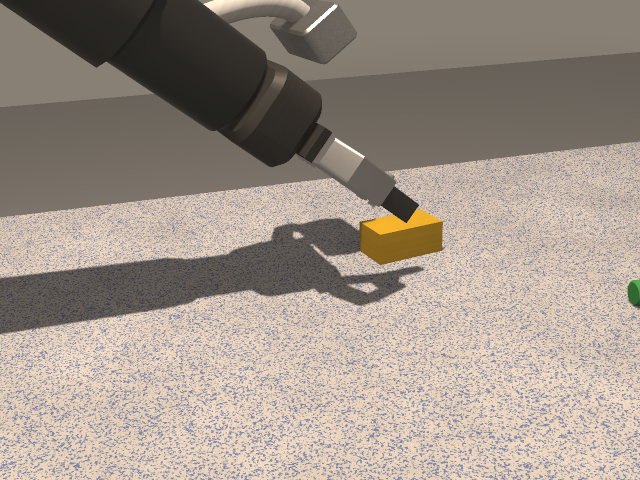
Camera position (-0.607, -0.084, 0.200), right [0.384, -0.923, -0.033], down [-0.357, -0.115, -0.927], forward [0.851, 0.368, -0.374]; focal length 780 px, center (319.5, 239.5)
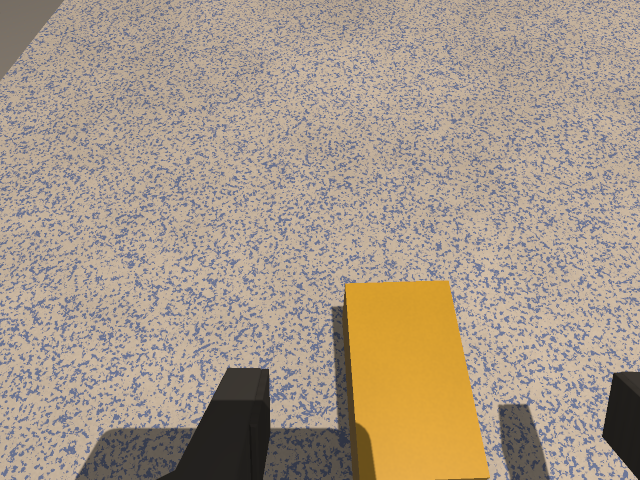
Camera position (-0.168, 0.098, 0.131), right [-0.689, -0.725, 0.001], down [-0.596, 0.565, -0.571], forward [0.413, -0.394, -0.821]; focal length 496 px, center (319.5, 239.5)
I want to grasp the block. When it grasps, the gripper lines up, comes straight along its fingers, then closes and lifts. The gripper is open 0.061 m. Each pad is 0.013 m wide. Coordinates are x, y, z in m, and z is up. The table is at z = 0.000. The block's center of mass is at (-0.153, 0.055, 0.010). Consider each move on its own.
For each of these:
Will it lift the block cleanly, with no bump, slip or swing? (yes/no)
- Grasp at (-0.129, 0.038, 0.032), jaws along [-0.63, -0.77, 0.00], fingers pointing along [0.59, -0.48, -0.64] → no
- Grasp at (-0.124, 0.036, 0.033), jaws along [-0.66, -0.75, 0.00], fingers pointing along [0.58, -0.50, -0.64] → no
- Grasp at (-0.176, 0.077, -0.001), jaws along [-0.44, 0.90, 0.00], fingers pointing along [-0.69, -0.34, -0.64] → no
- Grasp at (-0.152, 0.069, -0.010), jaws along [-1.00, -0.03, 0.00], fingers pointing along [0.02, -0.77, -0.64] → no
